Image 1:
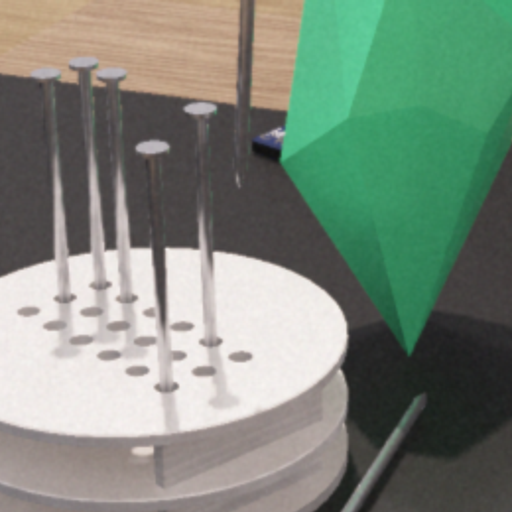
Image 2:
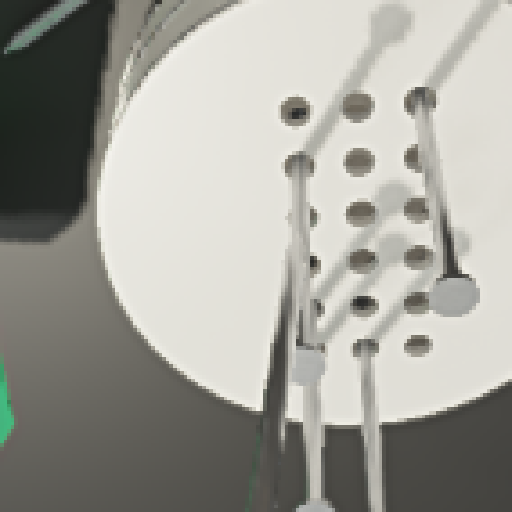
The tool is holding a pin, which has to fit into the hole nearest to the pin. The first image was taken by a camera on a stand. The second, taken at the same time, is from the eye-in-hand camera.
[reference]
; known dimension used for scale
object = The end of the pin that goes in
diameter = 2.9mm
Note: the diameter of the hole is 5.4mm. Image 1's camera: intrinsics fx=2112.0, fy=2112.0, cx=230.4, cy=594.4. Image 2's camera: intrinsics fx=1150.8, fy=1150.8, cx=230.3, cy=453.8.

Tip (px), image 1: (239, 187)
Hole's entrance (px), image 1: (240, 356)
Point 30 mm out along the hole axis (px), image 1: (235, 222)
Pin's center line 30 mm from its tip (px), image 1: (246, 37)
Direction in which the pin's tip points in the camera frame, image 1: [-0.04, 0.86, 0.51]
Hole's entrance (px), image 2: (295, 111)
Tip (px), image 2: (298, 234)
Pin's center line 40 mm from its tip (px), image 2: (270, 435)
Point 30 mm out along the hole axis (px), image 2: (296, 215)
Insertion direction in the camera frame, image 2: [0.04, -0.70, 0.72]
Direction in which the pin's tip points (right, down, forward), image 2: [0.12, -0.69, 0.72]
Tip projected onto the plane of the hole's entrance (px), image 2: (297, 98)
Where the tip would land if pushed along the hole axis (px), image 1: (246, 360)

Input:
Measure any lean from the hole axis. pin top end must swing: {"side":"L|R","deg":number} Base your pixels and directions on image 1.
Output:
{"side":"L","deg":4}

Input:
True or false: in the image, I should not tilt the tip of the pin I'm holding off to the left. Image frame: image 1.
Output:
True

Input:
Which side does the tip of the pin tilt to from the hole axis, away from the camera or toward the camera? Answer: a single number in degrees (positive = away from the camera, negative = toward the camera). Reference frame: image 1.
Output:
-2

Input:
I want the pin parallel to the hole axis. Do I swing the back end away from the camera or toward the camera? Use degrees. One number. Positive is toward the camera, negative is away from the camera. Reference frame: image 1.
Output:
2

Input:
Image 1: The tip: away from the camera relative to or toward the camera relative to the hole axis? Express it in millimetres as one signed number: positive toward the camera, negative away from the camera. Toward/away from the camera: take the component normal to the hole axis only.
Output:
2.0
